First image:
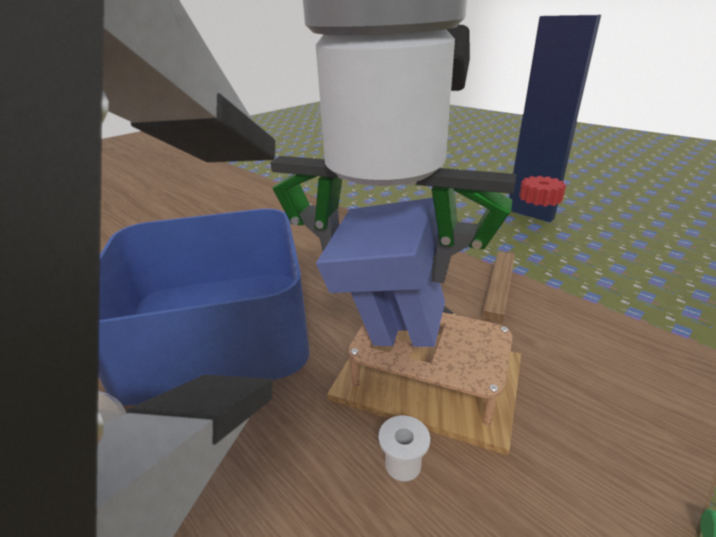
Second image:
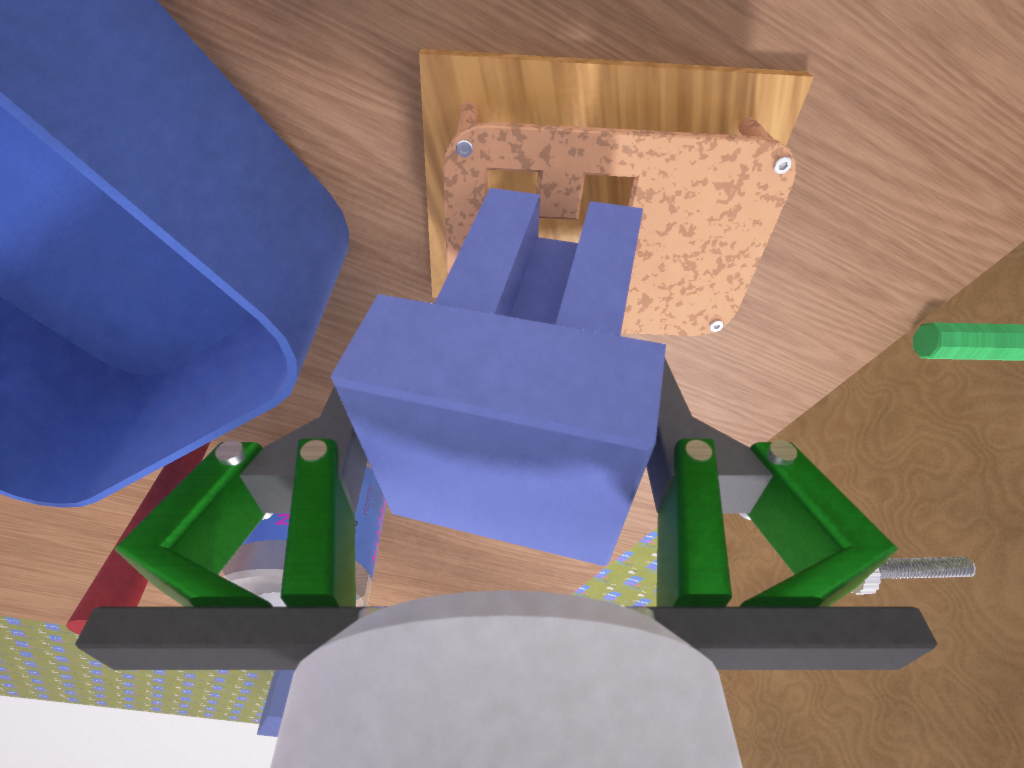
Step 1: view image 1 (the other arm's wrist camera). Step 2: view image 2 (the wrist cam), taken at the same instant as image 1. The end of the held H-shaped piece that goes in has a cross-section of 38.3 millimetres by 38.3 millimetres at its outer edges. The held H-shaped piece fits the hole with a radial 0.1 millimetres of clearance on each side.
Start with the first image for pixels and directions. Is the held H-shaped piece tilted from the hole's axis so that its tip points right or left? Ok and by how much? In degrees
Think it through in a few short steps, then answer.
Tip at (410, 324)
50 mm back along its center line: (388, 260)
If it were straight, that would be at (413, 254)
The difference has a component of 24.7 px left
At about 1.79 px/mm, that's 24.7 / 1.79 = 13.8 mm
Its tail end leans asin(13.8 / 50) = 16° that way, so its tip points right
Final answer: Right, 16°
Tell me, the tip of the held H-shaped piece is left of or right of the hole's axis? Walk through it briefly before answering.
Tip at (410, 324), hole at (407, 334)
Gap along the axis ≈ 8.4 mm
Pushed straight in, it lands at (409, 334)
Its miss has a component of 2.0 px right
Scale that way ≈ 1.59 px/mm
Offset = 2.0 / 1.59 = 1.3 mm
Final answer: Right
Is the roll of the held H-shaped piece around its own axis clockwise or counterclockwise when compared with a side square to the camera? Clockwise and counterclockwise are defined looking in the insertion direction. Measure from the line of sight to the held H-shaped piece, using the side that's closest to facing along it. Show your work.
Across its tip, its midline runs from (383, 324) to (439, 324)
Square to the camera, that would run from (382, 333) to (438, 315)
So it's rolled about 26° clockwise
Final answer: Clockwise
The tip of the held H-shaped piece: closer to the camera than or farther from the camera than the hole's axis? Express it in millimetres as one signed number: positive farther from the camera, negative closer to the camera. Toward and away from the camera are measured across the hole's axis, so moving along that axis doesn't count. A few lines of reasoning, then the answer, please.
The first image: tip at (410, 324), hole at (407, 334)
The second image: tip at (560, 257), hole at (553, 241)
Let g be the gap along the axis, d the offset away from the first image's camera, and s the offset to the right in the first image
s ≈ 1.3 mm
In the first image it looks 6.2 mm out along the axis: 0.76 g + 0.65 d = 6.2
In the second image it looks 4.5 mm out along the axis: 0.5 g - 0.86 d - 0.03 s = 4.5
Solving: g = 8.5 mm, d = -0.4 mm
Final answer: -0.4
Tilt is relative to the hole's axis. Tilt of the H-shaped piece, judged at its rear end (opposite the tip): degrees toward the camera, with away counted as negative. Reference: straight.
5°
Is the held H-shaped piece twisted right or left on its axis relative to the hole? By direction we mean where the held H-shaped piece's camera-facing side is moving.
Right
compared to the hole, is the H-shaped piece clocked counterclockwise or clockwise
counterclockwise
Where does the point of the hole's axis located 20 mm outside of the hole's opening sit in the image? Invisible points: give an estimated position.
(409, 309)
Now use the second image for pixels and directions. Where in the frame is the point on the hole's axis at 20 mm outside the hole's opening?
(558, 280)
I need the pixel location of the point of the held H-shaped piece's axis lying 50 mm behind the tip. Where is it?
(517, 400)
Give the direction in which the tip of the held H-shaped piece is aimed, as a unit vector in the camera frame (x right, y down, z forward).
[0.25, -0.77, 0.58]
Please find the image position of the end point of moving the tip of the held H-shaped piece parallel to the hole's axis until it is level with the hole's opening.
(558, 241)
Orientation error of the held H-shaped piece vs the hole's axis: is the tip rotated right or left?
Right
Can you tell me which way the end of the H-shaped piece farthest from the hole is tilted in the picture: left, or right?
Left
